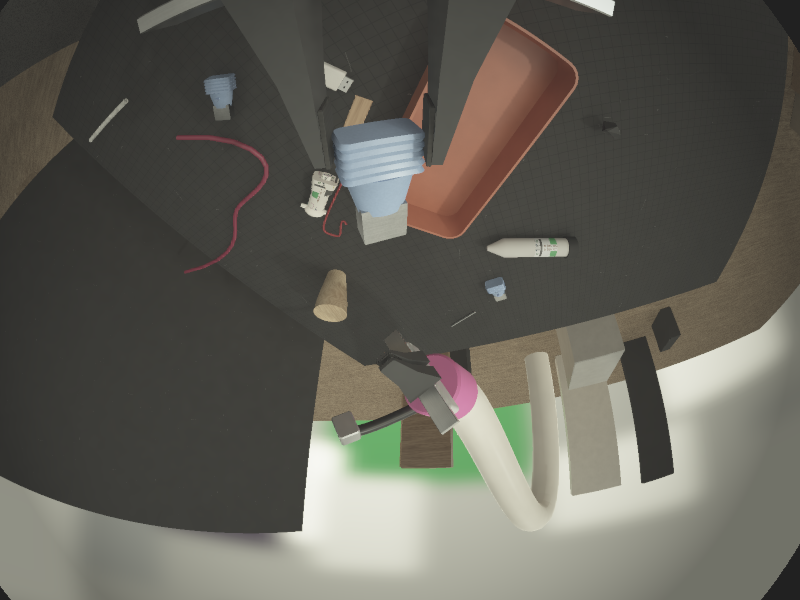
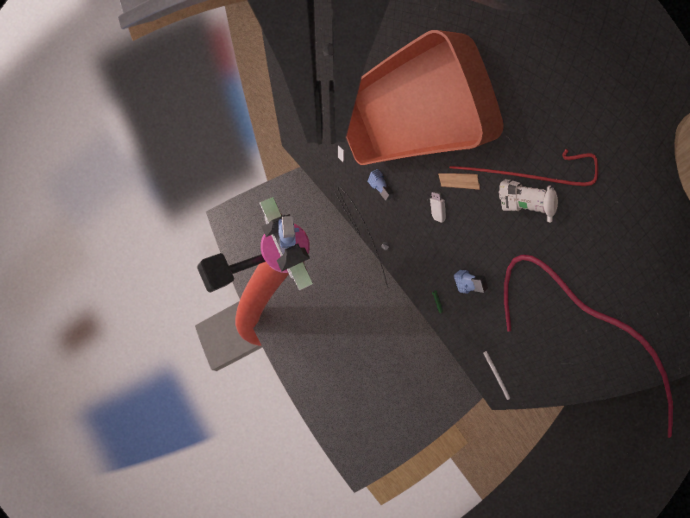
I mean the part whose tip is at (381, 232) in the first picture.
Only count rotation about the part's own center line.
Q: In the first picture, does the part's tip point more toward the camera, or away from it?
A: away

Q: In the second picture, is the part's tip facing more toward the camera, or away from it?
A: toward

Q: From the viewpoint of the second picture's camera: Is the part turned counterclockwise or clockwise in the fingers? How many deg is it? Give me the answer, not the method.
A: clockwise, 19°

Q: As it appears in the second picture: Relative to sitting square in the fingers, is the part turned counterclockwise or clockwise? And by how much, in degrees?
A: clockwise, 19°

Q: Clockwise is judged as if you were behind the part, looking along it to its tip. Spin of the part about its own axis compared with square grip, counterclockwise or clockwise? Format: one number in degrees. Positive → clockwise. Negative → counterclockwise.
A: -19
